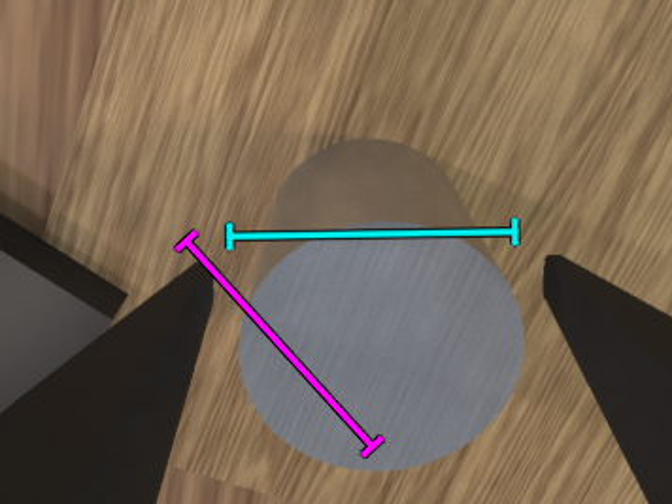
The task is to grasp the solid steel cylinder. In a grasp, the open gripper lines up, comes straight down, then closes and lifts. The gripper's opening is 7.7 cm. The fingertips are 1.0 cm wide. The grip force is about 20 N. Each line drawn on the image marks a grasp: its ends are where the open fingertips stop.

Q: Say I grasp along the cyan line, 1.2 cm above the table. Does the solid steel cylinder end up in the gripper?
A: Yes
